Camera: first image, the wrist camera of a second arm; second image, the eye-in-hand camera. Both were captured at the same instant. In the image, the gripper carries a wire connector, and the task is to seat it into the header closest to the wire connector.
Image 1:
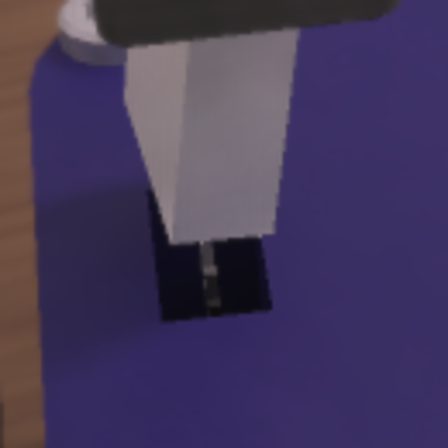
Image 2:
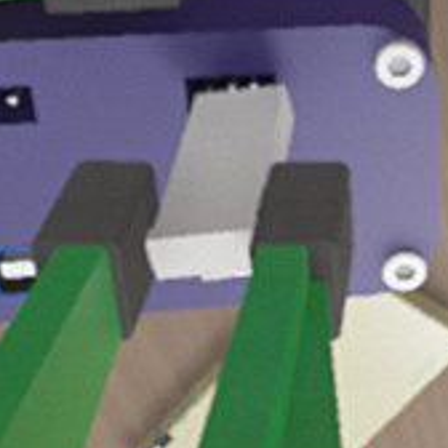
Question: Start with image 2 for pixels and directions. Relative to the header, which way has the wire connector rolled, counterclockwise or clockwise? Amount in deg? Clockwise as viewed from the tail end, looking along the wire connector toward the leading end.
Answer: 8° counterclockwise
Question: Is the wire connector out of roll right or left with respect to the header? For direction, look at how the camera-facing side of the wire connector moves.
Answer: left
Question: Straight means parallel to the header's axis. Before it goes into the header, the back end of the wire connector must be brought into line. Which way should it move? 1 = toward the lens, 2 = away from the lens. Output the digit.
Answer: 1
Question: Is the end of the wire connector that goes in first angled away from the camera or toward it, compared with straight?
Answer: toward
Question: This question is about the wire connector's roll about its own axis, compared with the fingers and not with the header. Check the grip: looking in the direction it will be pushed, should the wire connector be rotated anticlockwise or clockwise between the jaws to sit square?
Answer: It should be rotated clockwise between the jaws.
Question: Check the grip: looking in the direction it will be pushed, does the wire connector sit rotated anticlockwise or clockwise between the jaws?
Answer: It sits rotated anticlockwise between the jaws.
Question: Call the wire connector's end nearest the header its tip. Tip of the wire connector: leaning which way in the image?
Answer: Right
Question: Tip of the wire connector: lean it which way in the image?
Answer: Left
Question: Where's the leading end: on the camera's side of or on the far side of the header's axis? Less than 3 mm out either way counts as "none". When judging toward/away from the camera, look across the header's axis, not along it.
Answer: none
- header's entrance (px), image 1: (207, 247)
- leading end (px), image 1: (196, 168)
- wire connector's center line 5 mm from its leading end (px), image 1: (203, 97)
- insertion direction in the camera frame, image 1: [0.08, 0.79, 0.61]
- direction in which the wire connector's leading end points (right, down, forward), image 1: [-0.07, 0.71, 0.70]
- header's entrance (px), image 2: (231, 94)
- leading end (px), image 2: (245, 105)
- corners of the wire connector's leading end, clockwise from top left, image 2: (197, 93), (284, 83), (294, 116), (208, 126)
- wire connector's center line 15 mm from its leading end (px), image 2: (227, 176)
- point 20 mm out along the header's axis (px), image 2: (223, 168)
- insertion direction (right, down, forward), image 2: [-0.12, -0.49, 0.86]
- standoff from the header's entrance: 0.4 cm
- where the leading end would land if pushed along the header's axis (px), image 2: (247, 92)
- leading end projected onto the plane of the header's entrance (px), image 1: (202, 225)
